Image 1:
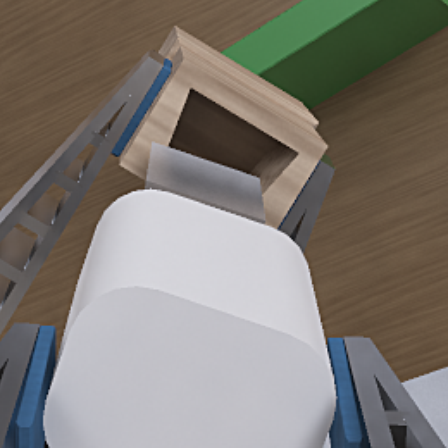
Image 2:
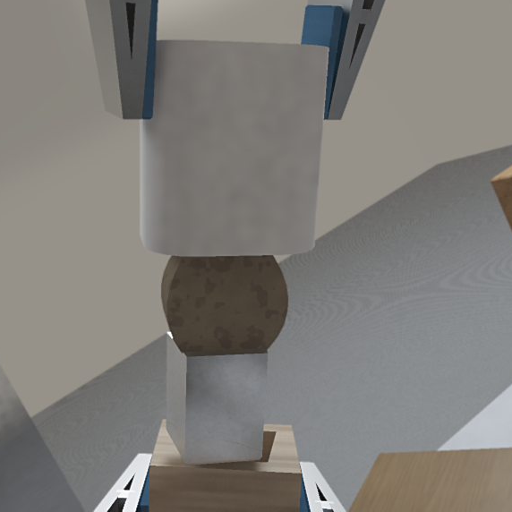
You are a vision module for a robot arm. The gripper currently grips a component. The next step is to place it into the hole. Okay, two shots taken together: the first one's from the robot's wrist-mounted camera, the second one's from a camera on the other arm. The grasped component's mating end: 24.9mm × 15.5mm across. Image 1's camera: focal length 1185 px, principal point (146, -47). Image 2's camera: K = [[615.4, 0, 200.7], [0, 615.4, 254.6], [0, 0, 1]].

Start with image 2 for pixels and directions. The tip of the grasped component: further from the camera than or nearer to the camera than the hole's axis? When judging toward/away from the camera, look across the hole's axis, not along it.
Nearer
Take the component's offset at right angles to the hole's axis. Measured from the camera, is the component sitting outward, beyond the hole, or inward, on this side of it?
Inward
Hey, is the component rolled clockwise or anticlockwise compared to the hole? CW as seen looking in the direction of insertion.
Anticlockwise
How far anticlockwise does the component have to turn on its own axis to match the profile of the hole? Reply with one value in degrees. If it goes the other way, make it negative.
-13
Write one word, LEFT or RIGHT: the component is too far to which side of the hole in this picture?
LEFT
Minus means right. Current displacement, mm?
2 mm
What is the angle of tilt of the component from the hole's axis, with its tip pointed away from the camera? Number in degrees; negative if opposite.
6
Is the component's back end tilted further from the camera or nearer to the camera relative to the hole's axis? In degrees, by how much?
Nearer, 6 deg
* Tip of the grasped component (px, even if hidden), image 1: (194, 190)
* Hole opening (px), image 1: (223, 155)
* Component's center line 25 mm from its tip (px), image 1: (193, 229)
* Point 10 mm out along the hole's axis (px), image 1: (226, 164)
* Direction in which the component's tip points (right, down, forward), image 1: [0.05, -0.12, 0.99]
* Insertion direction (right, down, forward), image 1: [0.00, -0.03, 1.00]
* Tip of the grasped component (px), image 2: (217, 446)
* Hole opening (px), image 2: (226, 443)
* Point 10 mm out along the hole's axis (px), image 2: (227, 409)
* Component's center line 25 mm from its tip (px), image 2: (220, 355)
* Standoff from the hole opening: 4 mm
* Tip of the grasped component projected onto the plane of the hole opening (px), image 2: (217, 460)
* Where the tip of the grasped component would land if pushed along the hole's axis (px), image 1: (193, 186)
